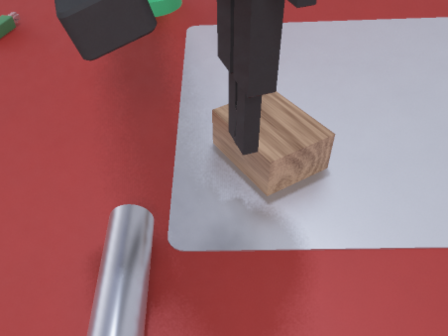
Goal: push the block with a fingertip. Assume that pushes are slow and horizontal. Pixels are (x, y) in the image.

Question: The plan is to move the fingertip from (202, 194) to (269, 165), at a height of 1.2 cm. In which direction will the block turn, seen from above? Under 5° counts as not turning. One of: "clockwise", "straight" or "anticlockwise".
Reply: anticlockwise
